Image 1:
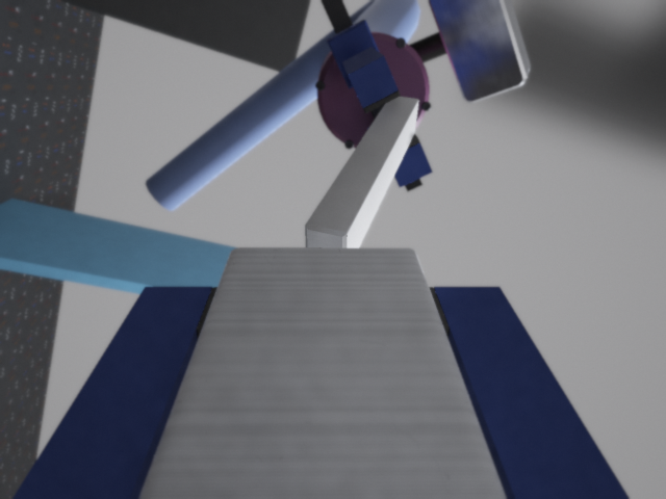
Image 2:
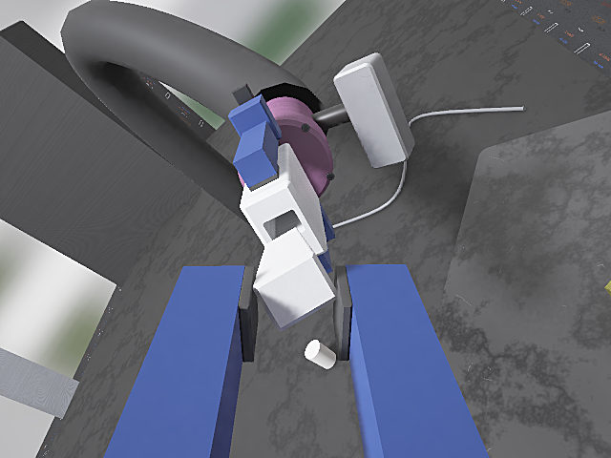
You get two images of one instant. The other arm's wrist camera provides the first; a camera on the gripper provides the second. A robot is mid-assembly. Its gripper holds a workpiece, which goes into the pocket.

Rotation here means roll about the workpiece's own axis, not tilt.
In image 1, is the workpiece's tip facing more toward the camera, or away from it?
Toward
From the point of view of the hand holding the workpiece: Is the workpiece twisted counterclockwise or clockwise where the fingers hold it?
Counterclockwise
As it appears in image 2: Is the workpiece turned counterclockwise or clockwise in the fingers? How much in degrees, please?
Counterclockwise, 29.6°
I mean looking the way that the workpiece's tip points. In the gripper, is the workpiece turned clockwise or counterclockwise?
Counterclockwise
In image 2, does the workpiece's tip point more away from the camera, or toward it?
Away
